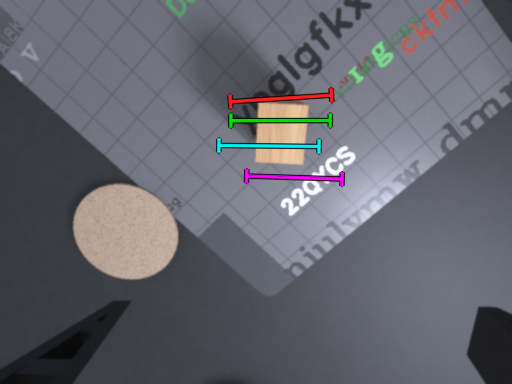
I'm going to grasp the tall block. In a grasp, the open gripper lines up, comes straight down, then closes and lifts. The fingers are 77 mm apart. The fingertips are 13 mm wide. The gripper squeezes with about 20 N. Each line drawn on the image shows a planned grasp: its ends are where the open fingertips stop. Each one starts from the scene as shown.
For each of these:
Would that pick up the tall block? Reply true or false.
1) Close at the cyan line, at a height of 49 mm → true
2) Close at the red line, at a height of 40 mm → true
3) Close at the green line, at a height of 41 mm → true
